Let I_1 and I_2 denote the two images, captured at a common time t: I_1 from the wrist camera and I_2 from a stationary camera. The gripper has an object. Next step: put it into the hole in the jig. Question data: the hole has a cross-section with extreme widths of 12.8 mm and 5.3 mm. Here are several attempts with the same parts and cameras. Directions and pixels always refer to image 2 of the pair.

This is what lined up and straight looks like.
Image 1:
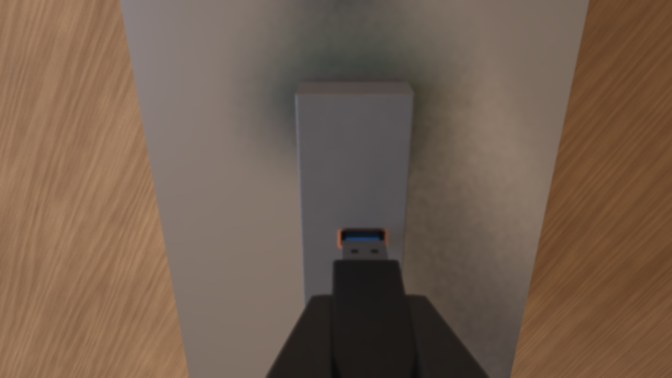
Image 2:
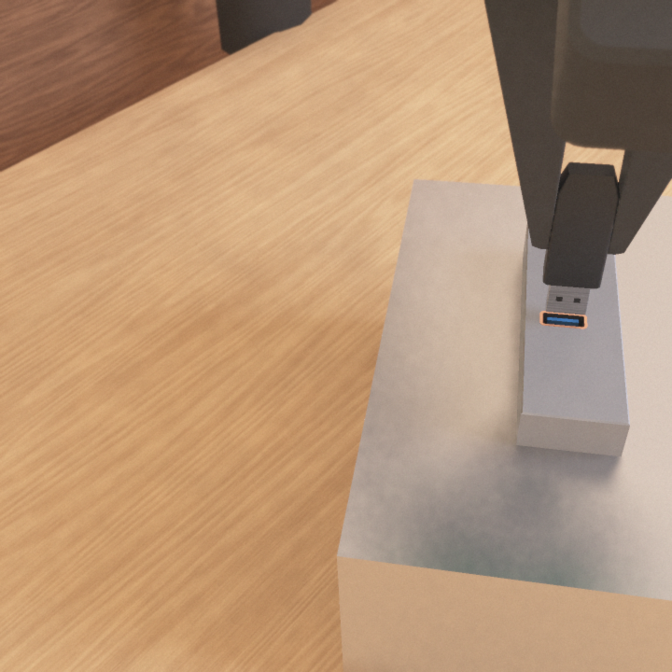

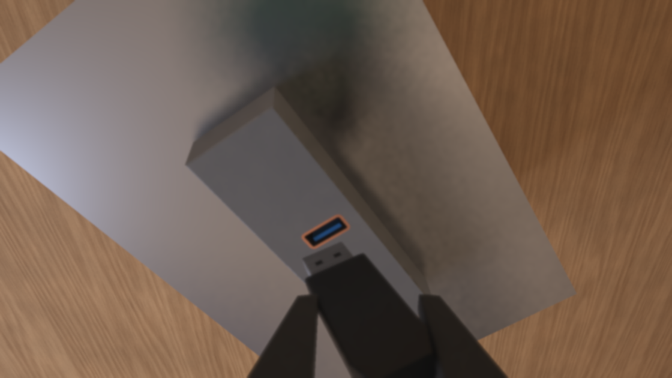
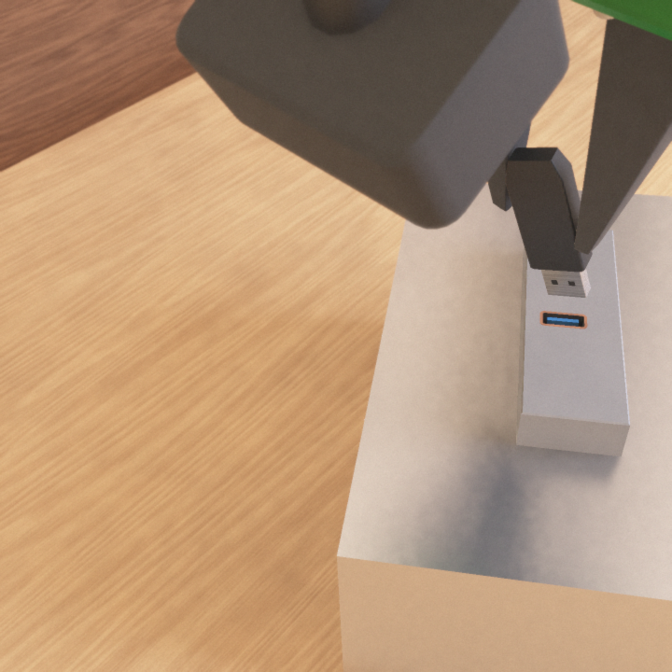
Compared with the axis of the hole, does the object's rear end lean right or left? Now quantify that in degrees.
18.3 degrees left
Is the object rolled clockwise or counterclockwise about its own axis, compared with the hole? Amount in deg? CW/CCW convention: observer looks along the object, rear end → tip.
19.9 degrees clockwise
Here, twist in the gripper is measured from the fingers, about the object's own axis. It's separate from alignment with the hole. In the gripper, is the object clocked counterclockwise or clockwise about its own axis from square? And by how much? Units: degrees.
16.1 degrees counterclockwise
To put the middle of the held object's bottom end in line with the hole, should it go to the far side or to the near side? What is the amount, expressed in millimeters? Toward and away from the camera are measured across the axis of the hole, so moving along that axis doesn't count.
2.6 mm to the far side

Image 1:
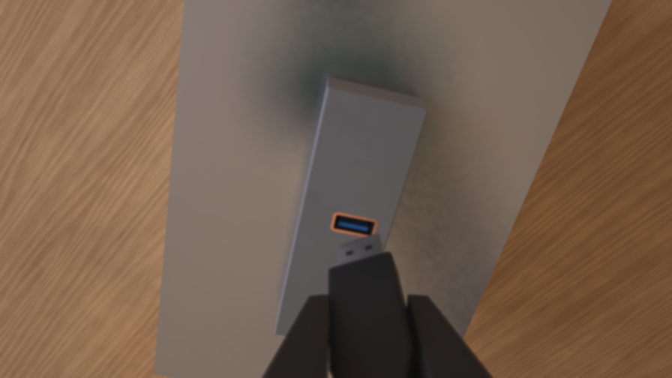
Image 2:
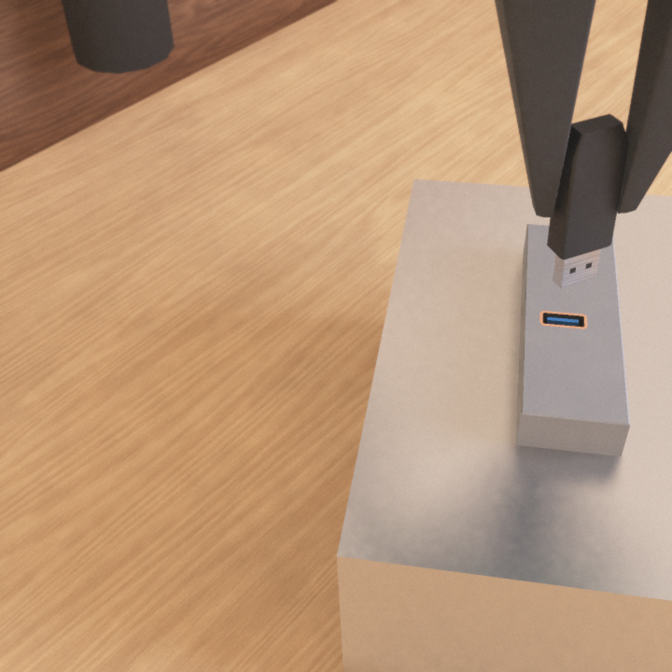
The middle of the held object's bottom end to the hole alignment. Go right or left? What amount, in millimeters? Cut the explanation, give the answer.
0.9 mm left
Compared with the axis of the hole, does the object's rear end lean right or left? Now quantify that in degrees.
2.0 degrees left
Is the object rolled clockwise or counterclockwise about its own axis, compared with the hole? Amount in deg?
31.3 degrees counterclockwise
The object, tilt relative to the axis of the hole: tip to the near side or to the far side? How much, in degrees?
0.8 degrees to the near side
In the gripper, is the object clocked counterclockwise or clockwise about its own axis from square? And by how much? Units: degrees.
18.5 degrees counterclockwise
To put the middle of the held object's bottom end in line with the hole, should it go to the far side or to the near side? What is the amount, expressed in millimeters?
5.5 mm to the far side

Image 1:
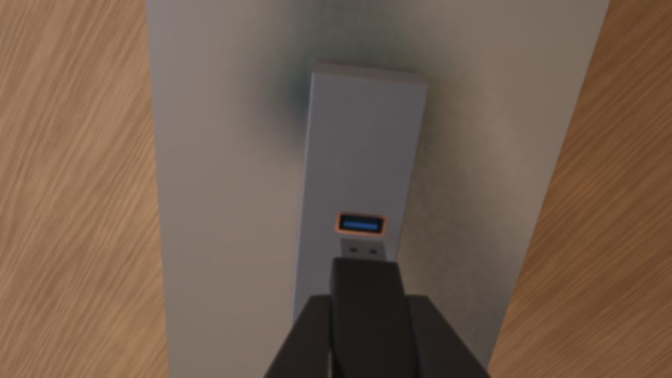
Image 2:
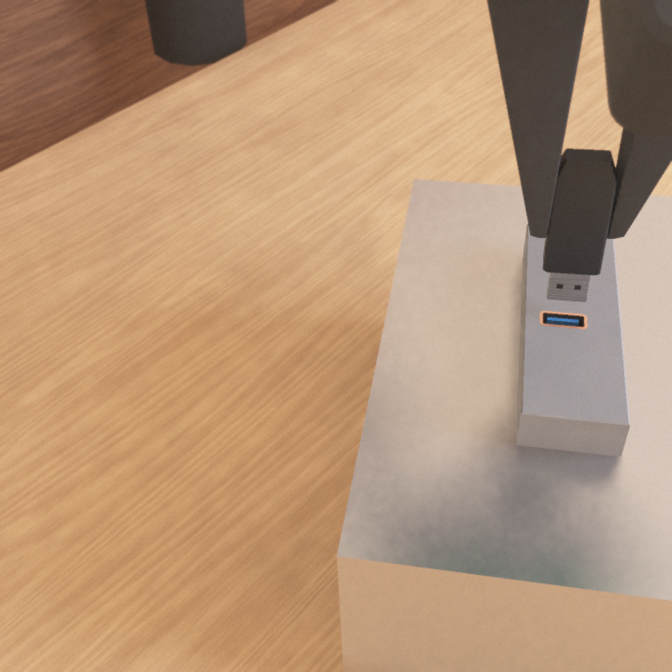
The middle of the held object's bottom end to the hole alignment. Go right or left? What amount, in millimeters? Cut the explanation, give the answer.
0.4 mm right
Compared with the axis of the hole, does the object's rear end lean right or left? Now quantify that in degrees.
1.3 degrees left
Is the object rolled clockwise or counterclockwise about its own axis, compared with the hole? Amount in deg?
0.4 degrees clockwise
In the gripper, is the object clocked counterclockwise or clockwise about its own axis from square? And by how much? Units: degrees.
6.7 degrees clockwise
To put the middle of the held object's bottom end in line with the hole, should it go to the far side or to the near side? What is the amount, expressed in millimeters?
3.0 mm to the near side

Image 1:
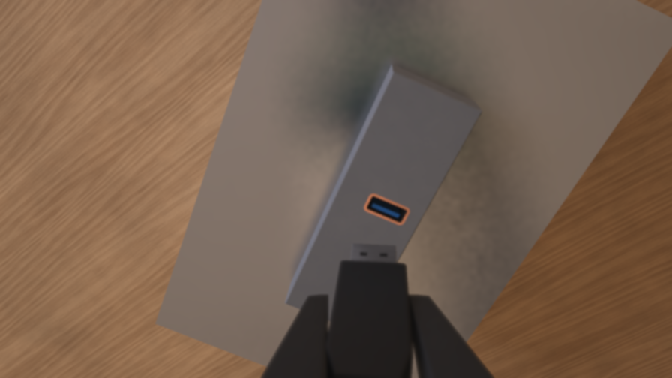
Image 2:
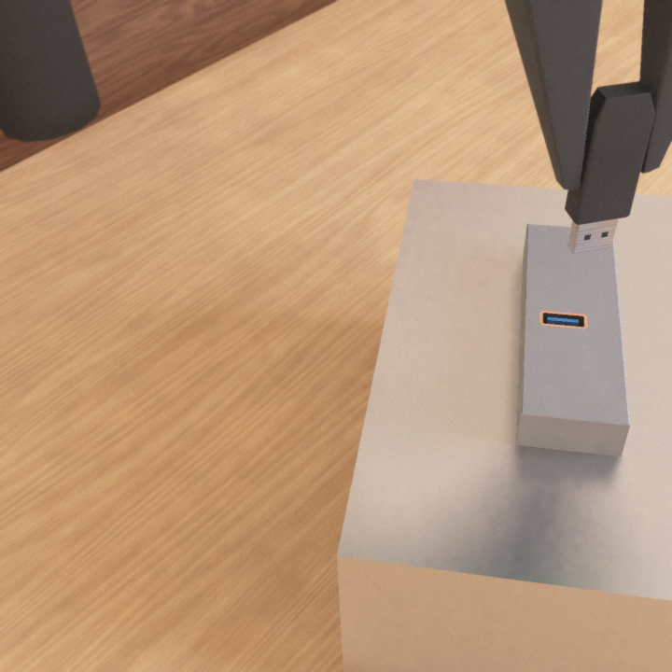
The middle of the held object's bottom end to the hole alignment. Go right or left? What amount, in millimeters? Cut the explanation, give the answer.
3.4 mm left
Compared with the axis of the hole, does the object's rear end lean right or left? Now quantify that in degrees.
0.9 degrees right
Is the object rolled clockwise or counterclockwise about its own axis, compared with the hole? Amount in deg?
22.9 degrees counterclockwise
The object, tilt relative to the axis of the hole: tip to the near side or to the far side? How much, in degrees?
0.4 degrees to the far side
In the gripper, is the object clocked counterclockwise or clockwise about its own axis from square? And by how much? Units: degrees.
0.2 degrees clockwise
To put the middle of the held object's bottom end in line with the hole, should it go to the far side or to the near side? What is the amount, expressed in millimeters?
1.9 mm to the near side
